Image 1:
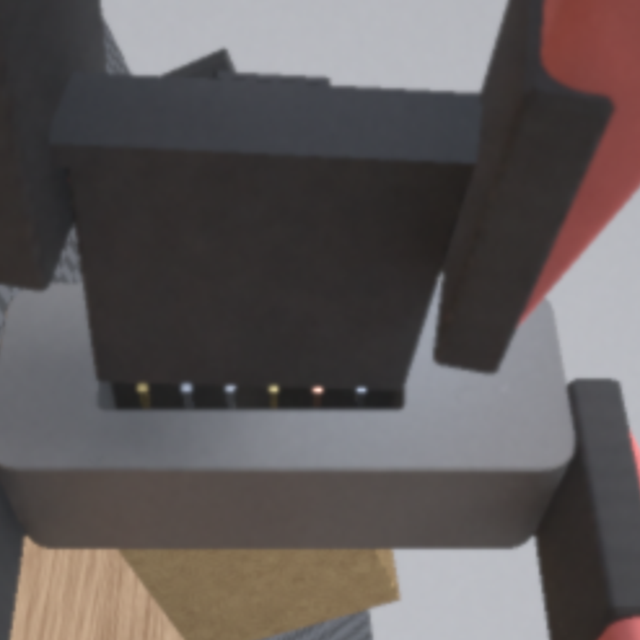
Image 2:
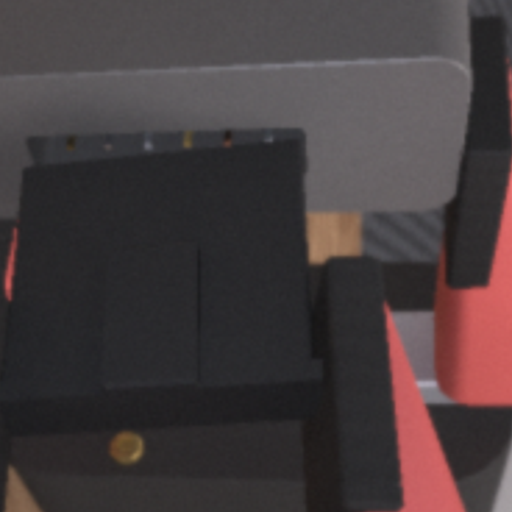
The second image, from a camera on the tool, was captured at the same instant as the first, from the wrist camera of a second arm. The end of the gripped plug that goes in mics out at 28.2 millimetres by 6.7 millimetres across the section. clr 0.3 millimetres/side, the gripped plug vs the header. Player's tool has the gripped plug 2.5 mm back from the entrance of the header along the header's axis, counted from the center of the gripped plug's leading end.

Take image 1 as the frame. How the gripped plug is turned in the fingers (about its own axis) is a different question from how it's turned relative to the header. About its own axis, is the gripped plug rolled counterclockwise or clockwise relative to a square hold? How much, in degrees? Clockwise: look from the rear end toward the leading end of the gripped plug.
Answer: Counterclockwise, 11°
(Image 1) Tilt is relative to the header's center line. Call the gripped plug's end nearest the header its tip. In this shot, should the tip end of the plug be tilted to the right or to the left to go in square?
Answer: It should be tilted to the right.
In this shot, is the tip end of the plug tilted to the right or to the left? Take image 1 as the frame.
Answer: It's tilted to the left.
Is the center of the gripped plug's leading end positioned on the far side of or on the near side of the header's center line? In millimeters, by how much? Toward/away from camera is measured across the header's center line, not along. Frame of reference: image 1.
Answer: 0 mm
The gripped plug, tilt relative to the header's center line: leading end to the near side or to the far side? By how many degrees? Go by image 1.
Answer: 0°
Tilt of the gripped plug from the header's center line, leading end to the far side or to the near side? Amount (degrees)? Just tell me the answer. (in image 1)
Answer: 0°
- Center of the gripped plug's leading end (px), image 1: [251, 358]
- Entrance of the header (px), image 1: [251, 378]
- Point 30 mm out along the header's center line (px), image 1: [240, 117]
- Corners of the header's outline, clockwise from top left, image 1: [102, 347], [401, 347], [406, 410], [95, 410]
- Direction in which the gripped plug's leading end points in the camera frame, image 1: [-0.08, 0.49, 0.87]
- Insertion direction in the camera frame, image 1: [0.00, 0.49, 0.87]
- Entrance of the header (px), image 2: [166, 156]
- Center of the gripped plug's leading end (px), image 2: [163, 172]
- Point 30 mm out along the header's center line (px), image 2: [134, 413]
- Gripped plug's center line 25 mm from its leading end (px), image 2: [158, 387]
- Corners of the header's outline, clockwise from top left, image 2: [23, 136], [305, 127], [307, 176], [41, 182]
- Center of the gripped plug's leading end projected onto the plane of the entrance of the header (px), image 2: [166, 153]
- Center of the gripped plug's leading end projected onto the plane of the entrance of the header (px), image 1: [252, 375]
